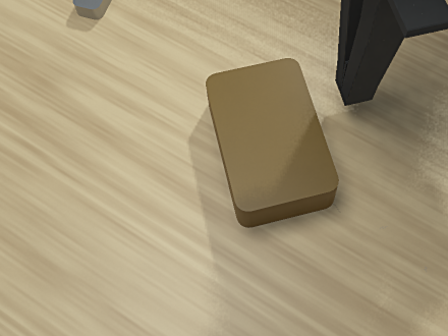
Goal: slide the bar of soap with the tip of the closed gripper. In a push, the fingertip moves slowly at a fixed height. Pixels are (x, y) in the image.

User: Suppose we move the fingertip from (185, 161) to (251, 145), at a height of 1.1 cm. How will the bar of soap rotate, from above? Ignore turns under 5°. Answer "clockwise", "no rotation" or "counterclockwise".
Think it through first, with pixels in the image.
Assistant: In the image, it goes mostly right.
The center of mass is at (269, 139).
The push's line passes through the center of mass.
Pushing right, through the center of mass, slides it with almost no turn.
Answer: no rotation
